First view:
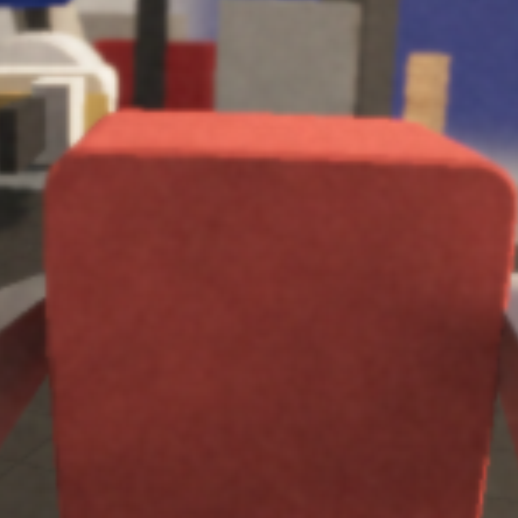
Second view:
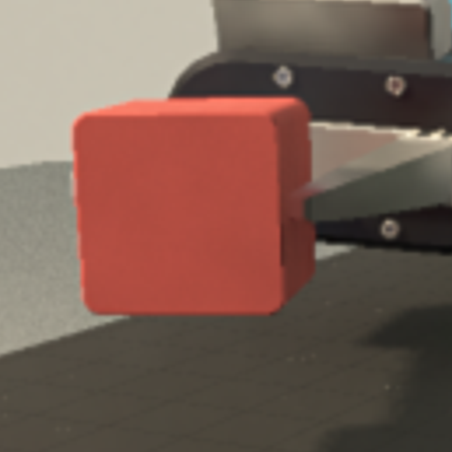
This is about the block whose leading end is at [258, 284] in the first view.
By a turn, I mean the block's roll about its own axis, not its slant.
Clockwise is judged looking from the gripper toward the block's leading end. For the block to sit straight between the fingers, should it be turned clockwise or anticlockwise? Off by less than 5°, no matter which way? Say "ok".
ok
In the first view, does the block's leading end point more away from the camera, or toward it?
away
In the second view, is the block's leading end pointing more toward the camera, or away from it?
toward
